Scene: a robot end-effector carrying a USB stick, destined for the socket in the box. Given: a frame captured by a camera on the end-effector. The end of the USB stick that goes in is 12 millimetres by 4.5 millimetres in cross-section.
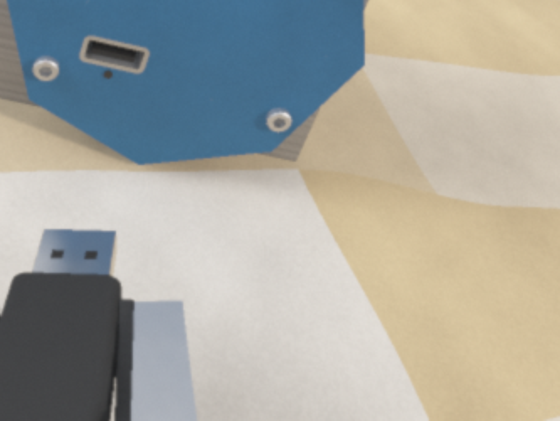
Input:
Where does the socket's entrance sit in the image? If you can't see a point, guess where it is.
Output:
[114, 54]

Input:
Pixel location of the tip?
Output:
[80, 240]

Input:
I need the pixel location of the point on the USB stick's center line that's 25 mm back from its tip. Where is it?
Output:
[50, 380]

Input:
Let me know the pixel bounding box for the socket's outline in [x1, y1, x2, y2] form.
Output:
[83, 39, 145, 69]

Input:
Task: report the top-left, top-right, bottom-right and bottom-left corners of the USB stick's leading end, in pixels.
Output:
[43, 227], [116, 229], [116, 253], [44, 251]

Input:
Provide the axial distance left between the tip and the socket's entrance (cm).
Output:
4.27 cm

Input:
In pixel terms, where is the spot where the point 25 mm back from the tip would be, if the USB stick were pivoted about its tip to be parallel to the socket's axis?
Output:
[63, 406]

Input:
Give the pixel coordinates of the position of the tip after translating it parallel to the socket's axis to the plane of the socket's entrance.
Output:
[97, 68]

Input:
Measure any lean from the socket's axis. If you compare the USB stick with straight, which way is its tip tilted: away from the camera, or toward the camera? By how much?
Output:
Away from the camera, 10 degrees

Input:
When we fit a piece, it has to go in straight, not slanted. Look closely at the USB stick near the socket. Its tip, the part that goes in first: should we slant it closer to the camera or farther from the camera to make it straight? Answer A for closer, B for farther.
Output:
A

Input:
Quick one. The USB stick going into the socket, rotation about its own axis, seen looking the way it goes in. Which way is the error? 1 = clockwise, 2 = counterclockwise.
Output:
2

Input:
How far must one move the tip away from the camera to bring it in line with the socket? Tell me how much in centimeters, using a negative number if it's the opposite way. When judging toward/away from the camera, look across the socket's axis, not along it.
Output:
-0.39

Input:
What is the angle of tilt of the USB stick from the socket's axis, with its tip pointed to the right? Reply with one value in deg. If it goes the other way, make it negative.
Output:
+5

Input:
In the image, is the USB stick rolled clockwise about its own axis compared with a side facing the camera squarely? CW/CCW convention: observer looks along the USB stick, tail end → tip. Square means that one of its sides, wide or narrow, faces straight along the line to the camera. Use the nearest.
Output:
no

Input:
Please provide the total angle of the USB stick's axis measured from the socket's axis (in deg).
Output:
11°
